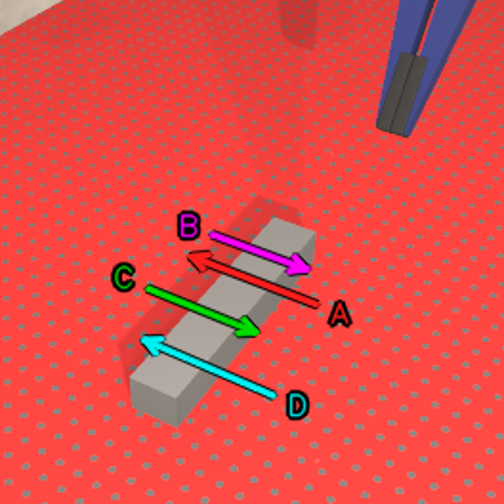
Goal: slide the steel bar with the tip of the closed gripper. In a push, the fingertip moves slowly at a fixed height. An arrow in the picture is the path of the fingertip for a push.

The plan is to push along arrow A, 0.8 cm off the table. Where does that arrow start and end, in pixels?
From (316, 304) to (191, 256)

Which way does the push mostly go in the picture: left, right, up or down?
left

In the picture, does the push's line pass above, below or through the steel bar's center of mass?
Above it

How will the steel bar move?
It slides, and turns counterclockwise by about 45° (seen from above).
